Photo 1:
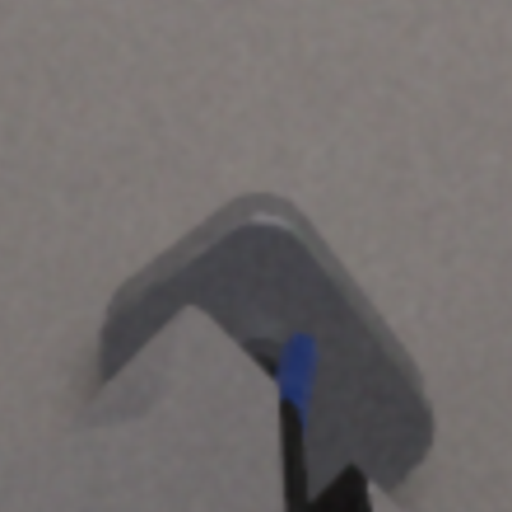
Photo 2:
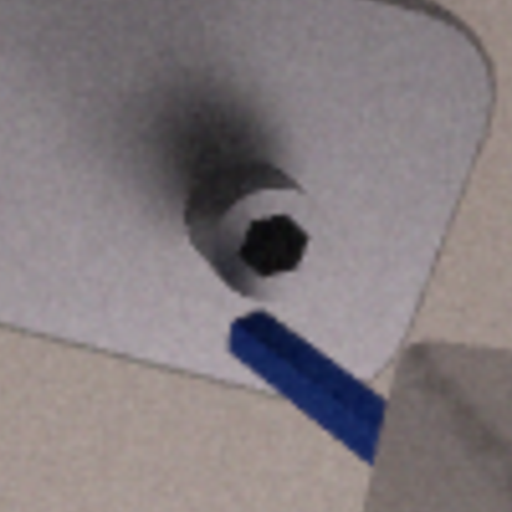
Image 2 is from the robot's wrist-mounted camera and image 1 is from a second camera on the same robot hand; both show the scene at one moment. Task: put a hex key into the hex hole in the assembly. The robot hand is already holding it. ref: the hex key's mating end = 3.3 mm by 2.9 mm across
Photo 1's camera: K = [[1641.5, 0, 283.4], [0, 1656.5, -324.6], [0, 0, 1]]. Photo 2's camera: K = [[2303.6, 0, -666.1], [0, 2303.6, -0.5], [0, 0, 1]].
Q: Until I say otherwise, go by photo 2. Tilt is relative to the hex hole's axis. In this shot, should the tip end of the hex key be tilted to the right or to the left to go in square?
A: It should be tilted to the right.

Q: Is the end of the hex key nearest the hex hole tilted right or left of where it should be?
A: left

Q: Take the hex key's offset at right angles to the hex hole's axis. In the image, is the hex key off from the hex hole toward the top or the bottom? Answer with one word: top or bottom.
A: bottom

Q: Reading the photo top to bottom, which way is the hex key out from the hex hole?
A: Toward the bottom

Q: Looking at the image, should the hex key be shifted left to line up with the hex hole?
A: No

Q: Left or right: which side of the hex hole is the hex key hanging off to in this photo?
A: left
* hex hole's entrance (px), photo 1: (260, 371)
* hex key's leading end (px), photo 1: (301, 349)
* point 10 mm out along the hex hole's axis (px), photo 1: (261, 420)
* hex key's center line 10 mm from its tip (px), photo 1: (292, 390)
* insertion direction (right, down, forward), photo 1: [-0.03, 0.01, 1.00]
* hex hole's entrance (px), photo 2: (274, 245)
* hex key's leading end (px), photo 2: (254, 336)
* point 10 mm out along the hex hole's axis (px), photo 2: (341, 313)
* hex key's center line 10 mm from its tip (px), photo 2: (345, 406)
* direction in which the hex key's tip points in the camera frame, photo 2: [-0.05, -0.20, 0.98]
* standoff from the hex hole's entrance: 1.7 mm
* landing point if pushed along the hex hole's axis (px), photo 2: (243, 324)
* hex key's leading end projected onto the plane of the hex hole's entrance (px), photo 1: (300, 341)

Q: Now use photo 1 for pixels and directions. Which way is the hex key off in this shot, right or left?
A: It's off to the right.

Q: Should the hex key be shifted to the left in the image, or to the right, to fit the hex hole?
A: It should be shifted to the left.
